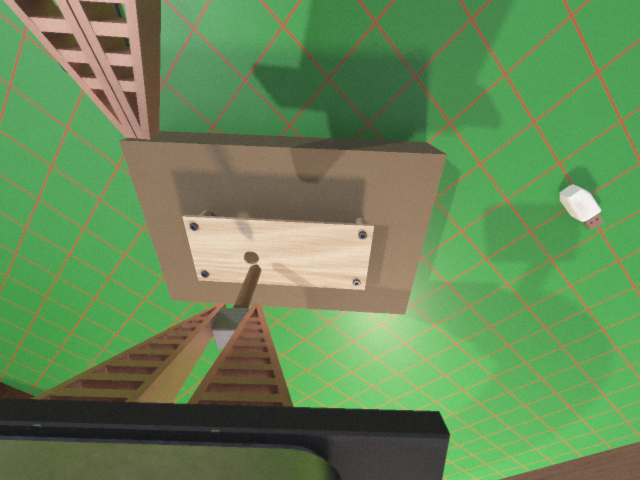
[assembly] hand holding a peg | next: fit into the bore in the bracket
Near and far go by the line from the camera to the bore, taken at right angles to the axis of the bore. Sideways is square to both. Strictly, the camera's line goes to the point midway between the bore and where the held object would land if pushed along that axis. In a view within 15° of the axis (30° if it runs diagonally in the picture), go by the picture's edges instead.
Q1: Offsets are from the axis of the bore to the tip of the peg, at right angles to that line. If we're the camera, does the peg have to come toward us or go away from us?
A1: away from us
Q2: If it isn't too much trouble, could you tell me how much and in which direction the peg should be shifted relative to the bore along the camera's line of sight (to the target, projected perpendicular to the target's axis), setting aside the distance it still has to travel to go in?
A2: 4.0 mm away from the camera
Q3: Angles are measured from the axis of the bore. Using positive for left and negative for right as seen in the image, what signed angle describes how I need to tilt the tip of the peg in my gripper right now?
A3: -2°
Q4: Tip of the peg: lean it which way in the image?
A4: Right
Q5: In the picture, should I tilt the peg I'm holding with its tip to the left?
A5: No
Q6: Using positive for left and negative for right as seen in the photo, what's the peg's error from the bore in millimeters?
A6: -4.7 mm
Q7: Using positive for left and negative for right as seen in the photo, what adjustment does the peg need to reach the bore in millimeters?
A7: +4.7 mm
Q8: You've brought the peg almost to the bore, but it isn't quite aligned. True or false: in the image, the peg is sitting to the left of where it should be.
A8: False
